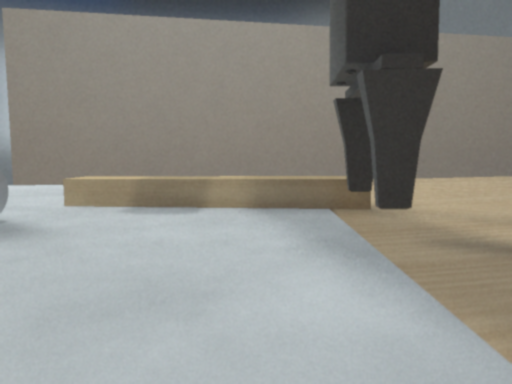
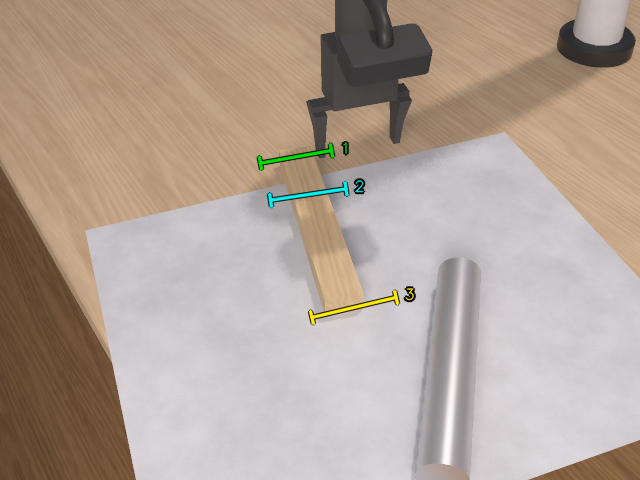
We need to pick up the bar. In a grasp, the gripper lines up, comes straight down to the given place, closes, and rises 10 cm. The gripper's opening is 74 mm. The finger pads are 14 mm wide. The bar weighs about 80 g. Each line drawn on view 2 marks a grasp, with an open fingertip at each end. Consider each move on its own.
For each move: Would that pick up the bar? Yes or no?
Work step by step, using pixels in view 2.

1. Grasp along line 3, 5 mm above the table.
Open fingertips: (311, 317) and (396, 297)
Way in: clear.
The fingers overlap it by 15 mm from their tips.
Width at the pads: 32 mm
Once gripped, the pads press on it head-on.
Weight: about 80 g
Center of mass: (317, 222), 104 mm horizontally from the middle of where it's gripped
The pads can hold that.
Answer: Yes

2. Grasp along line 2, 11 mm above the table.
Open fingertips: (270, 200) and (345, 188)
Way in: clear.
The fingers overlap it by 9 mm from their tips.
Width at the pads: 32 mm
Once gripped, the pads press on it head-on.
Weight: about 80 g
Center of mass: (317, 222), 40 mm horizontally from the middle of where it's gripped
The pads can hold that.
Answer: Yes
